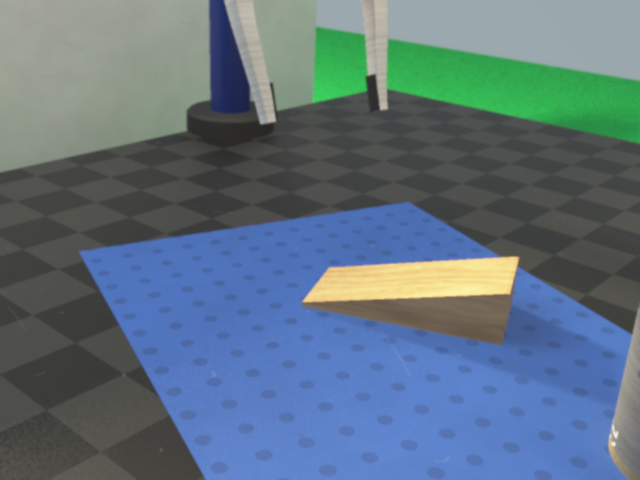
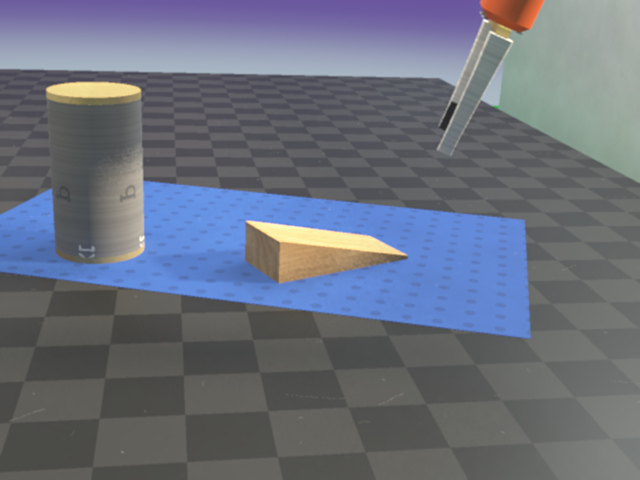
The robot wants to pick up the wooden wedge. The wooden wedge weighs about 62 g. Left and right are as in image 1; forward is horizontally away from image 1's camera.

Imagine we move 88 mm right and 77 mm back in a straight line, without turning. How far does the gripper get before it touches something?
All the way
